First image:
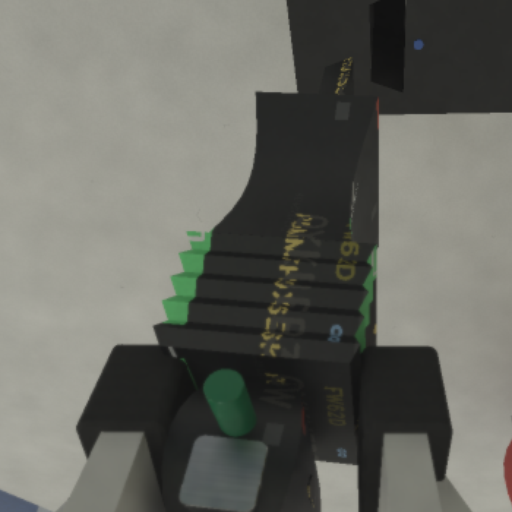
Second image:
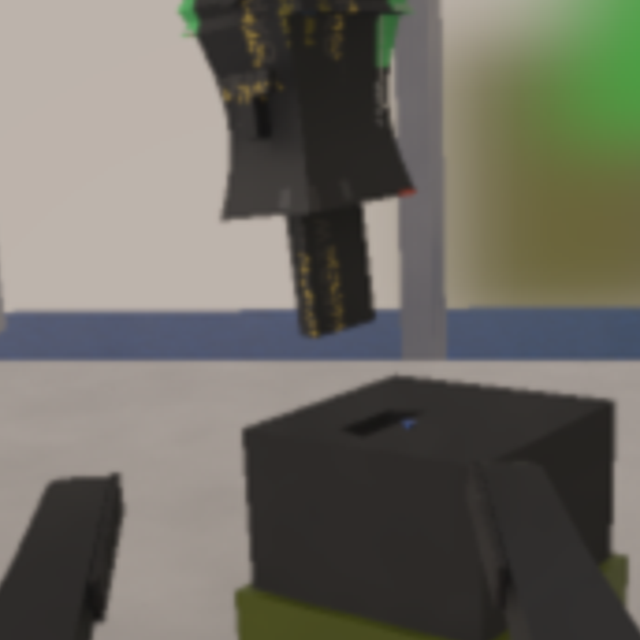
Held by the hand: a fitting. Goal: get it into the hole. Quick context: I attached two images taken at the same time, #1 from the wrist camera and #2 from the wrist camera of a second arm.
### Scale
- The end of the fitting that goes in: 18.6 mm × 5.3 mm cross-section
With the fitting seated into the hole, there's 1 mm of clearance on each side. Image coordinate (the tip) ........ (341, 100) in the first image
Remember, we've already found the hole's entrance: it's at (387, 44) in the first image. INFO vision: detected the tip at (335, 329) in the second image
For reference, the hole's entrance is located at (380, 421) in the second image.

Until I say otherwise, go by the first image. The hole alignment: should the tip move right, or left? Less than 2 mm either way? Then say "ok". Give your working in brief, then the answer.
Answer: Tip at (341, 100), hole at (387, 44)
Gap along the axis ≈ 16.6 mm
Pushed straight in, it lands at (346, 50)
Its miss has a component of 40.9 px left
Scale that way ≈ 4.76 px/mm
Offset = 40.9 / 4.76 = 8.6 mm
Answer: Right
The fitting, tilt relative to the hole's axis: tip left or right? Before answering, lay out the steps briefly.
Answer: Tip at (341, 100)
50 mm back along its center line: (297, 296)
If it were straight, that would be at (324, 296)
The difference has a component of 27.9 px left
At about 6.17 px/mm, that's 27.9 / 6.17 = 4.5 mm
Its tail end leans asin(4.5 / 50) = 5° that way, so its tip points right
Answer: Right
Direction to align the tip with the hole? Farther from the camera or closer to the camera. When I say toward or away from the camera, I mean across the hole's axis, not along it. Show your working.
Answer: The first image: tip at (341, 100), hole at (387, 44)
The second image: tip at (335, 329), hole at (380, 421)
Let g be the gap along the axis, d the offset away from the first image's camera, and s the offset to the right in the first image
s ≈ -8.6 mm
In the first image it looks 9.4 mm out along the axis: 0.5 g + 0.86 d + 0.05 s = 9.4
In the second image it looks 17.1 mm out along the axis: 0.97 g - 0.19 d - 0.16 s = 17.1
Solving: g = 16.6 mm, d = 1.8 mm
Answer: Closer
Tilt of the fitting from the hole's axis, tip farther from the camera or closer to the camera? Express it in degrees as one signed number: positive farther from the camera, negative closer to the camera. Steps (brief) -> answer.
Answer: Tip at (341, 100)
50 mm back along its center line: (297, 296)
If it were straight, that would be at (324, 296)
The difference has a component of 2.7 px farther from the camera
At about 4.07 px/mm, that's 2.7 / 4.07 = 0.7 mm
Its tail end leans asin(0.7 / 50) = 1° that way, so its tip points closer to the camera
Answer: -1
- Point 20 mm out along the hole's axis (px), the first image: (385, 105)
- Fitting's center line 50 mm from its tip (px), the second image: (301, 44)
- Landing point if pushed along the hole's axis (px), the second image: (339, 417)
